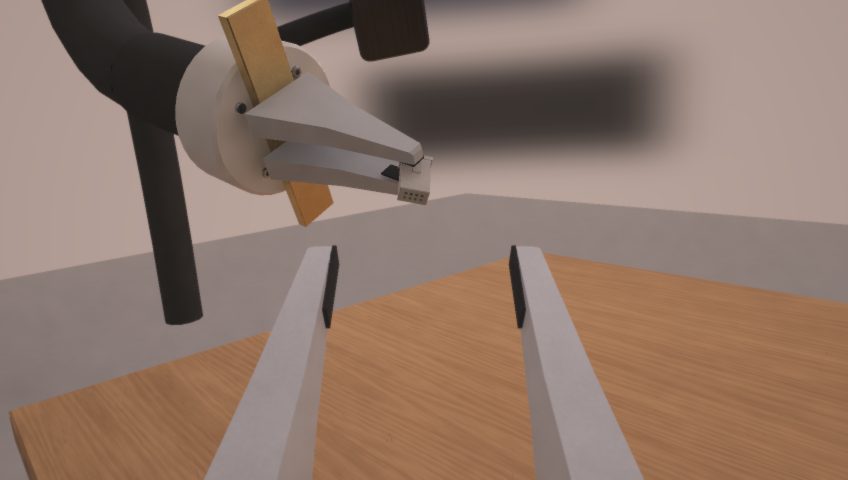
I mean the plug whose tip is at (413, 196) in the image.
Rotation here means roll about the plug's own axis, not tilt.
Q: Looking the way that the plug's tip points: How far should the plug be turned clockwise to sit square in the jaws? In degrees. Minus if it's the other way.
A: 20
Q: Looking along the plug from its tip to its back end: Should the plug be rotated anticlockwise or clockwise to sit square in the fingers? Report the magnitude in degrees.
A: anticlockwise, 20°
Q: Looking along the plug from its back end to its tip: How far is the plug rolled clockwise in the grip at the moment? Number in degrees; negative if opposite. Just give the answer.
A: -20
